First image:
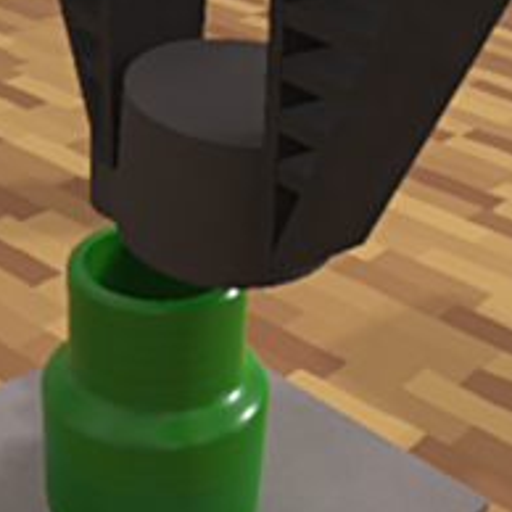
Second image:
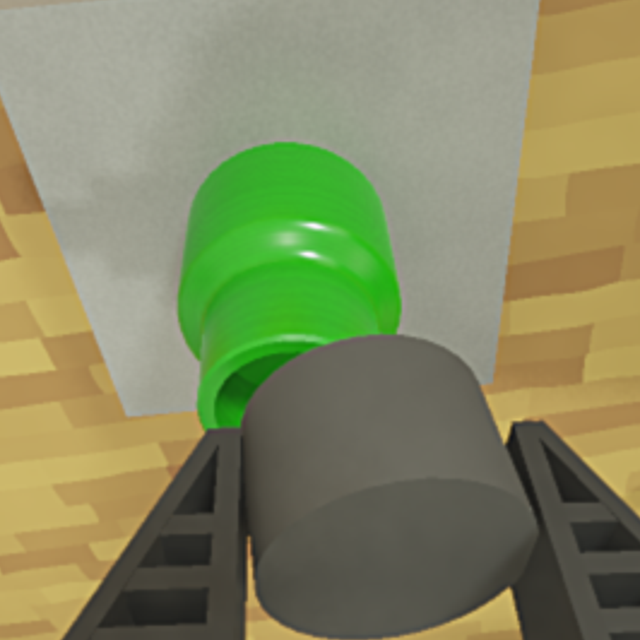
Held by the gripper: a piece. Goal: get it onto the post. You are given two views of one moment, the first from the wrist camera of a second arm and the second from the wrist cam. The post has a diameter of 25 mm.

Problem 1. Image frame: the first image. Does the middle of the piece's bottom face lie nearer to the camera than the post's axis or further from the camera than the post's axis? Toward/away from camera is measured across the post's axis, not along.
Nearer
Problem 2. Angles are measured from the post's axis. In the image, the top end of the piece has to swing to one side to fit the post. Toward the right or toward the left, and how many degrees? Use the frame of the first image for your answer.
Toward the left, 3.1°
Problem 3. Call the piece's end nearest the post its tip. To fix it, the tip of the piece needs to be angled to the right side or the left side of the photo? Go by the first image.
It needs to be angled to the right side.
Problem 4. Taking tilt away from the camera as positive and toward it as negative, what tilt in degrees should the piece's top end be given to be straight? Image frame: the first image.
+4.7°
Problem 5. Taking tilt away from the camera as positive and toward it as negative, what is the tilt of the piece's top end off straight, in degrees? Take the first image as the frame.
-4.7°
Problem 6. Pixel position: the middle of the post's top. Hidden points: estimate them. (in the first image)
[158, 261]
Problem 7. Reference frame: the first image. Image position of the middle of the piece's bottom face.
[226, 224]
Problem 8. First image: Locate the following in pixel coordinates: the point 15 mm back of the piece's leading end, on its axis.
[239, 123]
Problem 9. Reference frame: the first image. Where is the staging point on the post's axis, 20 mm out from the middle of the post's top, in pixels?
[162, 126]
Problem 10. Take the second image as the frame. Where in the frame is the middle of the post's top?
[293, 412]
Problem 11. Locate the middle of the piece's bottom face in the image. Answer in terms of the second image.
[362, 428]
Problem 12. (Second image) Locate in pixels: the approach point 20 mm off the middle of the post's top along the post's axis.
[297, 538]
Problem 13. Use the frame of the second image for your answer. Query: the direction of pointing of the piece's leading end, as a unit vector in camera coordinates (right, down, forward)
[-0.15, -0.74, 0.65]
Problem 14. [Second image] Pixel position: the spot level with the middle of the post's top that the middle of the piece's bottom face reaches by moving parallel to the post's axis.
[356, 383]
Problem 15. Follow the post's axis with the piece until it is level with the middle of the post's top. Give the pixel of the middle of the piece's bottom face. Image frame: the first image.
[223, 276]
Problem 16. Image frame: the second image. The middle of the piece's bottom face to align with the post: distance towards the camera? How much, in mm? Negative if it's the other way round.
-4.3
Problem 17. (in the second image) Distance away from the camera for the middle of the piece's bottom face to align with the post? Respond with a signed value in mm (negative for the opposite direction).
4.3
